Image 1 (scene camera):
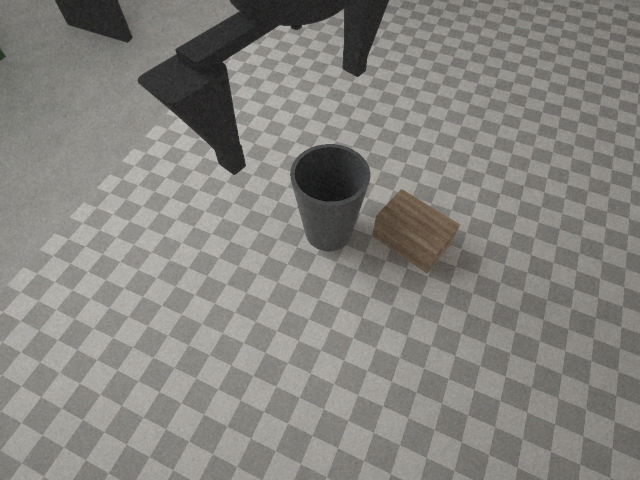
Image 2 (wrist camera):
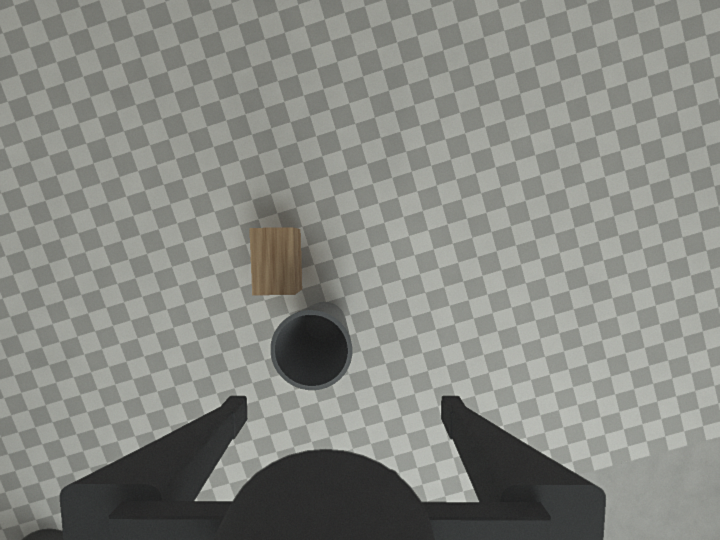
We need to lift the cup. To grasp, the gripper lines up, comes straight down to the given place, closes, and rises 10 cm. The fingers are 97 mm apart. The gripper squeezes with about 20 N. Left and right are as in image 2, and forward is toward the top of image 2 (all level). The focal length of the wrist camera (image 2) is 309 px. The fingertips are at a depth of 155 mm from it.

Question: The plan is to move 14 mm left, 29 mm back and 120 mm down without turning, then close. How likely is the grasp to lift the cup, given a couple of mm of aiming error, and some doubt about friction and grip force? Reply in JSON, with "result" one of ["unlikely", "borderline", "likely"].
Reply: {"result": "unlikely"}

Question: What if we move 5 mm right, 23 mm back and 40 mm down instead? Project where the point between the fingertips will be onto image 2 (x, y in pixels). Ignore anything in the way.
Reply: (356, 408)

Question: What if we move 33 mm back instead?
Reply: (344, 470)
